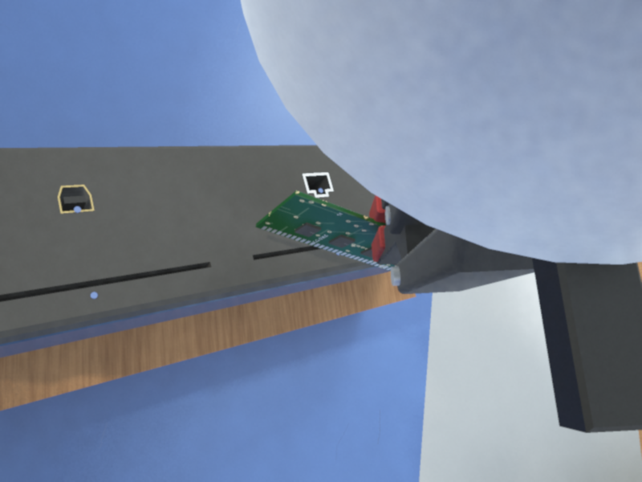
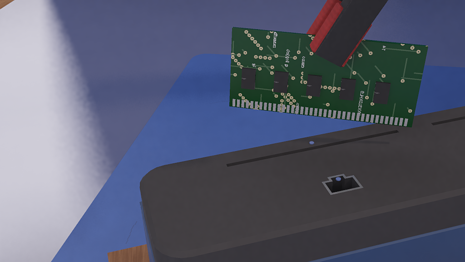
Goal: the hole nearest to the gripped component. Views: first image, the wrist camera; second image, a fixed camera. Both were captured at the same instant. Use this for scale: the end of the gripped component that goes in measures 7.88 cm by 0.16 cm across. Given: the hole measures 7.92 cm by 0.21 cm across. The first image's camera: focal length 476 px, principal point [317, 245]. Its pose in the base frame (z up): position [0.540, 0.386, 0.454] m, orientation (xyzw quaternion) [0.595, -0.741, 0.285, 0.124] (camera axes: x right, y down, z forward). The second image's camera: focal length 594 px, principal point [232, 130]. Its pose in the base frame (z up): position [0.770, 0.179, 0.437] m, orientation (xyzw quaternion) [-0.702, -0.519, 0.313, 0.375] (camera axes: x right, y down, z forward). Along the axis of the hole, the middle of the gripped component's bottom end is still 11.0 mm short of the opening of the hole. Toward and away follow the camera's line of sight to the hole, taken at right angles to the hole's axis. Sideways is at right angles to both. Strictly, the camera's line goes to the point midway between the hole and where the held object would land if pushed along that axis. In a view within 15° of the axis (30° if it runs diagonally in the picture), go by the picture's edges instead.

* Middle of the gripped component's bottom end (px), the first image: [346, 255]
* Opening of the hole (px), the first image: [335, 244]
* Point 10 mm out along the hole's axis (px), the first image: [348, 237]
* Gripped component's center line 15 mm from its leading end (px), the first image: [367, 246]
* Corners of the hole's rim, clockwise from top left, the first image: [255, 254], [398, 231], [399, 236], [256, 259]
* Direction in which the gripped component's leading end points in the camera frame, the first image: [-0.45, 0.24, 0.86]
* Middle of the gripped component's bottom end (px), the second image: [318, 116]
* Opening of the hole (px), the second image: [314, 147]
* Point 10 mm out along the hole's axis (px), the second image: [315, 128]
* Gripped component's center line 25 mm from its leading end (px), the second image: [324, 62]
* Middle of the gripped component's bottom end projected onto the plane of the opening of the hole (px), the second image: [317, 137]
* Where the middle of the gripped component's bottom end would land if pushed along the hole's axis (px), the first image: [331, 261]
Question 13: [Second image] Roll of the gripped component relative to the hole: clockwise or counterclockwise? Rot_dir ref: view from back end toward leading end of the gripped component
Clockwise
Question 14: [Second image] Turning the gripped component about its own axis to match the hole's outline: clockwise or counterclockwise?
Counterclockwise
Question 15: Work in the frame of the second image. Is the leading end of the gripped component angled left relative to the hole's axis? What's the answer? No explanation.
Yes
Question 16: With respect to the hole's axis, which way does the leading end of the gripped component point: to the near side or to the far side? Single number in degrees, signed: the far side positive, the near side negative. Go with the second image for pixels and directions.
-3
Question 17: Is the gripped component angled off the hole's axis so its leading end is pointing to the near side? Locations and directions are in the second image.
Yes
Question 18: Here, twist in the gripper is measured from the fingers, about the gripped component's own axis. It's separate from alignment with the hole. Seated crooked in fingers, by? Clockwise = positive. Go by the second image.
+13°
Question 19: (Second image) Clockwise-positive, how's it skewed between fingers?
+13°
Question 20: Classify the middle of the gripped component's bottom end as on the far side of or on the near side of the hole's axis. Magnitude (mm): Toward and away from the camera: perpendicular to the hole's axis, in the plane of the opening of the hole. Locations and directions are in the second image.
Far side, 8.3 mm
